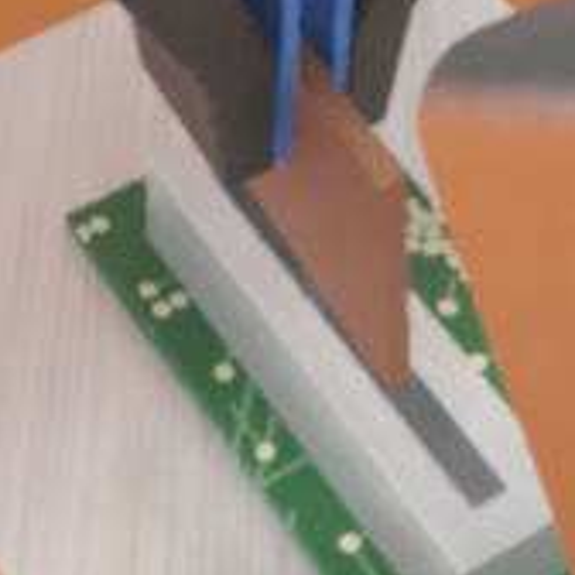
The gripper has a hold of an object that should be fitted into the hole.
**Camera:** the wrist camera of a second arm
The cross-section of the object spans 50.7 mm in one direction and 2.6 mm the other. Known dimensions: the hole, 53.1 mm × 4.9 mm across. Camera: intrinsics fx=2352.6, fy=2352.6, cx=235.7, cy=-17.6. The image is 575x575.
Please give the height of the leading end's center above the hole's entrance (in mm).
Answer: 21.3

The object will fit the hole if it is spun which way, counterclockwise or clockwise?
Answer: counterclockwise

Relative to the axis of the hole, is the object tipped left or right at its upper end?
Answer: left

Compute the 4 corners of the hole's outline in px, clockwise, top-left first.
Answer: [211, 171], [246, 154], [510, 485], [473, 506]

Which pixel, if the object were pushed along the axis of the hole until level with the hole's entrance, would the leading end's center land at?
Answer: [271, 319]

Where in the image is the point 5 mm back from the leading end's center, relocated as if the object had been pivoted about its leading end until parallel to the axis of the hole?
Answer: [278, 181]

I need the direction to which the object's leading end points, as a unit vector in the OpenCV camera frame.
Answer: [0.07, 0.62, 0.78]

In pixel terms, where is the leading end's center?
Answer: [277, 209]

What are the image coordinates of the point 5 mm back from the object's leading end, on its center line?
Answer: [274, 183]

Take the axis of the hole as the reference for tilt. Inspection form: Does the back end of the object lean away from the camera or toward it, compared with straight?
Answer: The back end leans 4° toward the camera.

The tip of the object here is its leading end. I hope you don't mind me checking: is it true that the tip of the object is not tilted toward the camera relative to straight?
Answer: Yes
